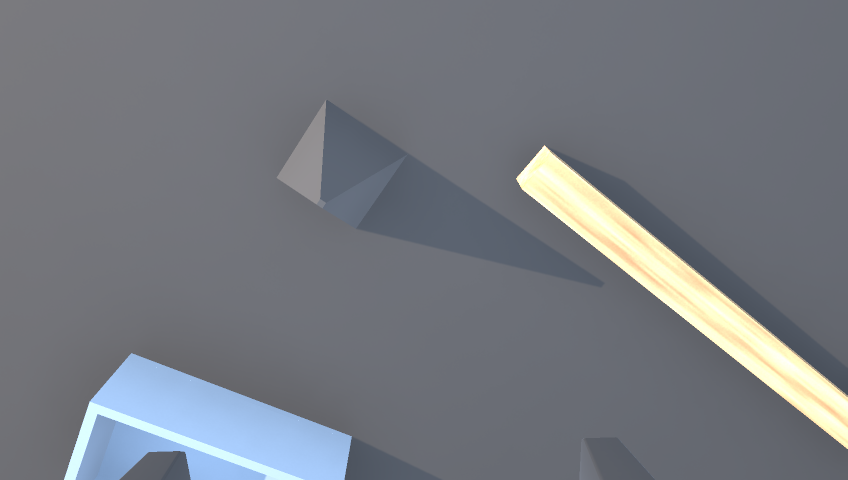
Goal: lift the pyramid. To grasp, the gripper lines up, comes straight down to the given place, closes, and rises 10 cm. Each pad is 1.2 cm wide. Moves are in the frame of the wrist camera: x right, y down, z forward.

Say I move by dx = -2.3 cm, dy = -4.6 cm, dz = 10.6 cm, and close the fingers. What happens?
A finger catches its edge, and pushes it aside.

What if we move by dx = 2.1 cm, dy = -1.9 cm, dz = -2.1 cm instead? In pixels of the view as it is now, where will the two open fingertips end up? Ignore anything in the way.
(286, 393) and (769, 378)
